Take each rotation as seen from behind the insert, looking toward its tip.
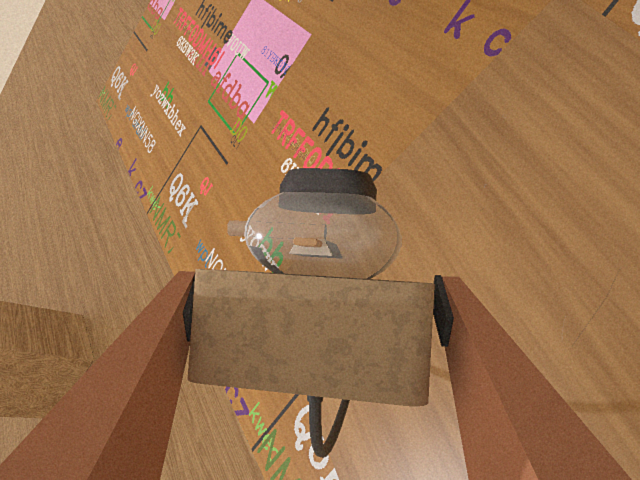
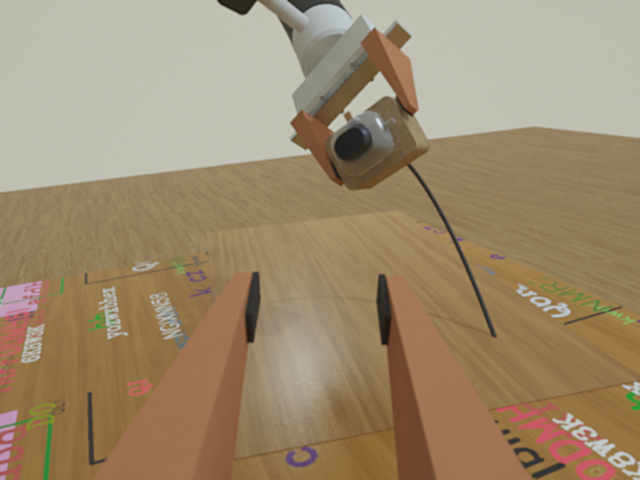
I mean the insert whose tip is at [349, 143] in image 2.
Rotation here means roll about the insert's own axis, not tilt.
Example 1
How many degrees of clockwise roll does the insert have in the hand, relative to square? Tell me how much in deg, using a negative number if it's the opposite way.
-11
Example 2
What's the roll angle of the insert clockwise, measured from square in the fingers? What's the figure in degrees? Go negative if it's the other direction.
-11
